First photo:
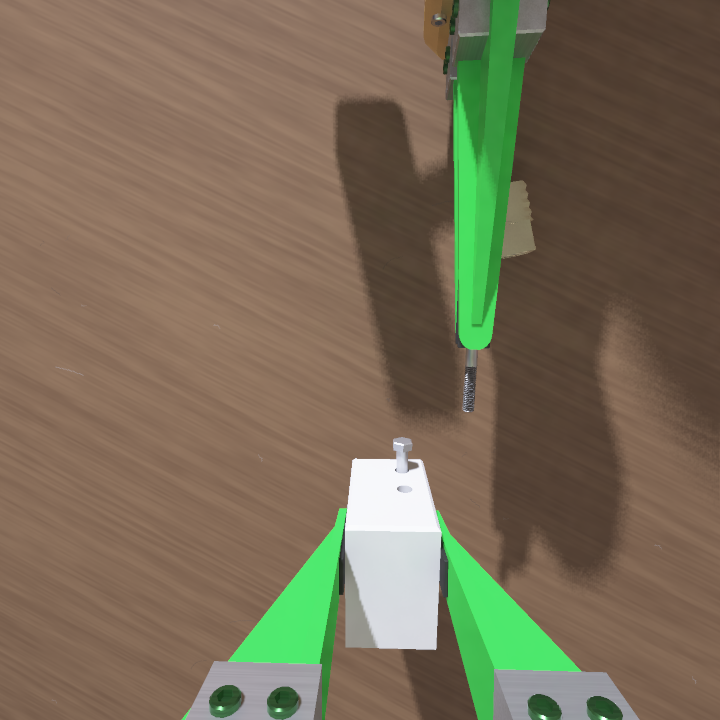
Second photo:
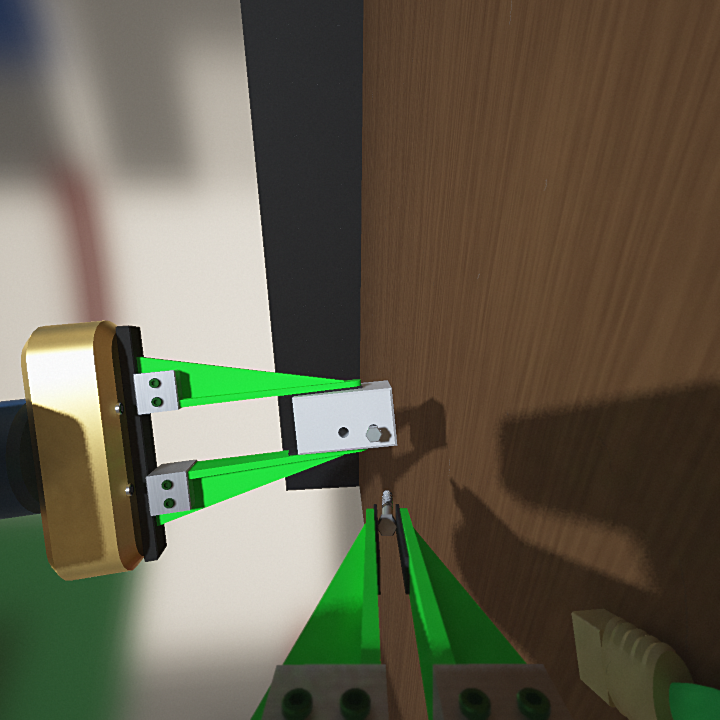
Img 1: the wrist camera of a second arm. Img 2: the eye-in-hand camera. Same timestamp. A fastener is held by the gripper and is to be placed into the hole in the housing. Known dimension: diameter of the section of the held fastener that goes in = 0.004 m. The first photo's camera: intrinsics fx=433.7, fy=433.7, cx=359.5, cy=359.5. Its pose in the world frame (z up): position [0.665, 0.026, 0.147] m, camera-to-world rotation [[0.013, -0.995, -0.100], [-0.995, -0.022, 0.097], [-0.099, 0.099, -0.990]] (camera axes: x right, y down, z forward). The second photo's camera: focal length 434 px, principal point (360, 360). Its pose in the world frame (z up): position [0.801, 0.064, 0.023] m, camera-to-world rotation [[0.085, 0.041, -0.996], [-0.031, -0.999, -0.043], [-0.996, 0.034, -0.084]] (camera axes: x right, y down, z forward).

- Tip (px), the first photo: (468, 410)
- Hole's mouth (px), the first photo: (404, 489)
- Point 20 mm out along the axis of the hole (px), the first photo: (406, 428)
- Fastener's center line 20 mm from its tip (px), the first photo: (471, 353)
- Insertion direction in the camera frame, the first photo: [0.00, 0.98, 0.20]
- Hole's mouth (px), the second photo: (343, 432)
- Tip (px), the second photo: (387, 495)
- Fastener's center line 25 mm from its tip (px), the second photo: (387, 521)
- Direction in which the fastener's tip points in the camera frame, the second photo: [0.07, -0.05, 1.00]
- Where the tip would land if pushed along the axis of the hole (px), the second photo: (385, 478)
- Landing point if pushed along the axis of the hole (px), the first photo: (465, 467)
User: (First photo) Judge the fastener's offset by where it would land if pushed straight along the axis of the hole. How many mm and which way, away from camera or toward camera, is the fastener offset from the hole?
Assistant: 19.6 mm away from the camera.
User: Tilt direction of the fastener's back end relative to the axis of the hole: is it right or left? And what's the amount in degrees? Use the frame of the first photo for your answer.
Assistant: 0°
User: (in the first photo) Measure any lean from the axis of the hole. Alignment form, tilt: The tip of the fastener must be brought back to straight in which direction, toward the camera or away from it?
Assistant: The tip must be brought back 3° toward the camera.
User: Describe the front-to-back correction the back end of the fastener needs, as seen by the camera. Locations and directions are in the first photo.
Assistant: Leaning away from the camera
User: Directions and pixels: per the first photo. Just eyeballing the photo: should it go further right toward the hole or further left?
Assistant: It should go further left.
